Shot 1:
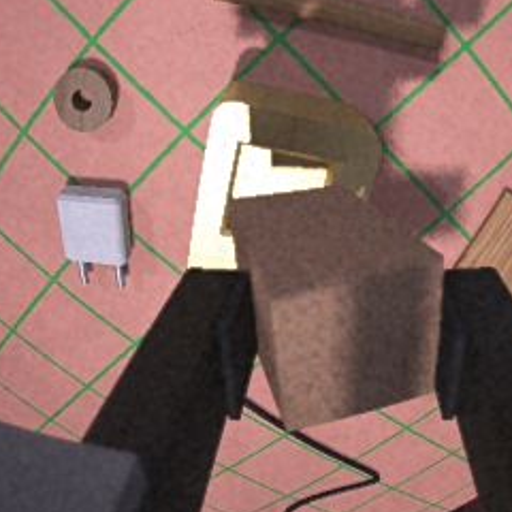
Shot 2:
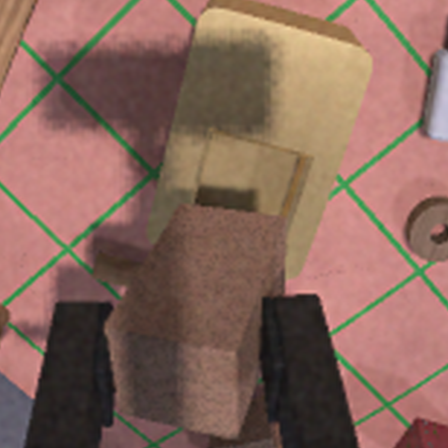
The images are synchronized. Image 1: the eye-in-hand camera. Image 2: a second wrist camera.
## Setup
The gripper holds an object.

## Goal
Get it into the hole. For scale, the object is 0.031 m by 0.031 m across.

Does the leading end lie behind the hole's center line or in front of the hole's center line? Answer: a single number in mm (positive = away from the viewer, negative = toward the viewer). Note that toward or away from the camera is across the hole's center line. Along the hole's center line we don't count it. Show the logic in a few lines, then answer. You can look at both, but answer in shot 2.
Shot 2: leading end at [234, 253], hole at [247, 190]
Shot 1: leading end at [289, 244], hole at [279, 200]
Let g be the gap along the axis, d the offset away from shot 2's camera, and s the offset to the right in shot 2
s ≈ -2.8 mm
In shot 2 it looks 18.4 mm out along the axis: 0.4 g + 0.91 d + 0.01 s = 18.4
In shot 1 it looks 12.1 mm out along the axis: 0.42 g - 0.91 d - 0.01 s = 12.1
Solving: g = 37.2 mm, d = 3.9 mm
=> 3.9

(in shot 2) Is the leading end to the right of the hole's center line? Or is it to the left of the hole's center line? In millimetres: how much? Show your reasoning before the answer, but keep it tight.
Leading end at [234, 253], hole at [247, 190]
Gap along the axis ≈ 37.1 mm
Pushed straight in, it lands at [238, 200]
Its miss has a component of 8.1 px to the left
Scale that way ≈ 2.91 px/mm
Offset = 8.1 / 2.91 = 2.8 mm
=> Left, 2.8 mm

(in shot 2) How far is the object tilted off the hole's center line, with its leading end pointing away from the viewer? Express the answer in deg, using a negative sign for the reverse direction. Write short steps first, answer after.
Leading end at [234, 253]
50 mm back along its center line: [177, 374]
If it were straight, that would be at [224, 358]
The difference has a component of 24.3 px away from the viewer
At about 3.28 px/mm, that's 24.3 / 3.28 = 7.4 mm
Its rear end leans asin(7.4 / 50) = 9° that way, so its leading end points toward the viewer
=> -9

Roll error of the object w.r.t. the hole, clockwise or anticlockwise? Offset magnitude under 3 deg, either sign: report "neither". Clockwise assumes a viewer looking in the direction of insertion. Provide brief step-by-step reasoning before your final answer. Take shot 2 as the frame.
Across its leading end, its midline runs from [186, 245] to [284, 260]
Matched to the hole, that would run from [186, 235] to [281, 270]
So it's rolled about 15° anticlockwise
=> Anticlockwise

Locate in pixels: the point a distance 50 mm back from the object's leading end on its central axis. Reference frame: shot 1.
[355, 339]

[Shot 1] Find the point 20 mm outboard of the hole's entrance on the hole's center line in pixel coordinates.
[279, 227]

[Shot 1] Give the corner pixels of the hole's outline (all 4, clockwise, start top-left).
[241, 146], [336, 166], [313, 248], [224, 231]

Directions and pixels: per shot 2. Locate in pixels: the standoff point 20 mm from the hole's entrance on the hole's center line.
[246, 216]

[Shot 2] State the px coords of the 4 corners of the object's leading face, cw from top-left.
[182, 204], [285, 217], [282, 299], [188, 284]

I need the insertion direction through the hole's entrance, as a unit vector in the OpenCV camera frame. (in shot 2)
[0.15, -0.37, 0.92]

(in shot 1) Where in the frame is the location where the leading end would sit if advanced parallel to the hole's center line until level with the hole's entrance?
[287, 190]

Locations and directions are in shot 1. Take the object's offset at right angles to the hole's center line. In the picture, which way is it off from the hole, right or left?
right

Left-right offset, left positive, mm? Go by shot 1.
-2.9 mm
